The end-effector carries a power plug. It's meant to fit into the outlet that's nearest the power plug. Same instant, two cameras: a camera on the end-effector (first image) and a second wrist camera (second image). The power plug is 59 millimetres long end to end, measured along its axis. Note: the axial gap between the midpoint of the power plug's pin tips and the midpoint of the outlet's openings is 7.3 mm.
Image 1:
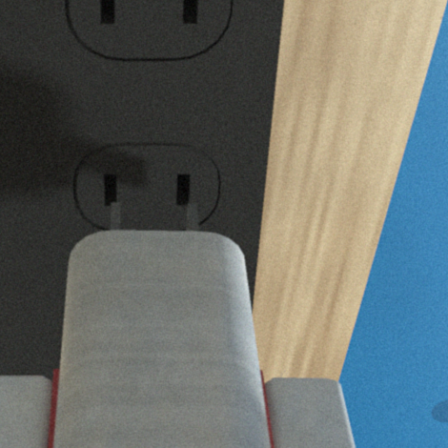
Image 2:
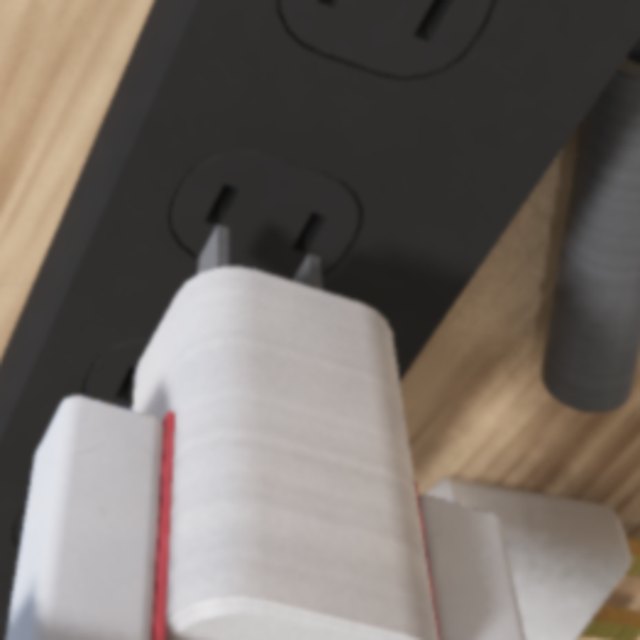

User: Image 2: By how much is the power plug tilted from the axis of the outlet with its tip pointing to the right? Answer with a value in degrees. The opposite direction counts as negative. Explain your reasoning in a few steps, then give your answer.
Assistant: Tip at [259, 256]
50 mm back along its center line: [271, 610]
If it were straight, that would be at [268, 607]
The difference has a component of 2.4 px to the right
At about 10.45 px/mm, that's 2.4 / 10.45 = 0.2 mm
Its back end leans asin(0.2 / 50) = 0° that way
Final answer: 0

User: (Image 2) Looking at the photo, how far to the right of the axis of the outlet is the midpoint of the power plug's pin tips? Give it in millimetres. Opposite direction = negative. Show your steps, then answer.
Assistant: Tip at [259, 256], outlet at [265, 219]
Gap along the axis ≈ 7.3 mm
Pushed straight in, it lands at [258, 219]
Its miss has a component of 7.8 px to the left
Scale that way ≈ 7.48 px/mm
Offset = 7.8 / 7.48 = 1.0 mm
Final answer: -1.0

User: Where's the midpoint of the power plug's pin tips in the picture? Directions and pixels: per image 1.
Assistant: [153, 216]

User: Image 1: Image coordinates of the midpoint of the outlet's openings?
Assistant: [146, 190]

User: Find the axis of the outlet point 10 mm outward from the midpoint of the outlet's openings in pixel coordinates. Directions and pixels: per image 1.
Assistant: [147, 228]

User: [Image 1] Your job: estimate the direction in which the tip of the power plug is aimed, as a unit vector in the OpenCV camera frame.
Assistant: [0.00, -0.56, 0.83]

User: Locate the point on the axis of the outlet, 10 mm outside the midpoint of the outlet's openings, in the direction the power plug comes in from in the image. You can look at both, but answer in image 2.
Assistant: [267, 270]

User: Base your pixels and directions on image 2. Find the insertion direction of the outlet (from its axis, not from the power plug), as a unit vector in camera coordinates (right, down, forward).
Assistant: [-0.01, -0.56, 0.83]

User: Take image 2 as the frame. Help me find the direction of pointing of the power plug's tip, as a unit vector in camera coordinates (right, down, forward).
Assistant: [-0.01, -0.57, 0.82]

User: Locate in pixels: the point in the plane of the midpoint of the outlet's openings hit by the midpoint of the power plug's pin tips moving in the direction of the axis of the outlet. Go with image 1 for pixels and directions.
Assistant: [152, 188]
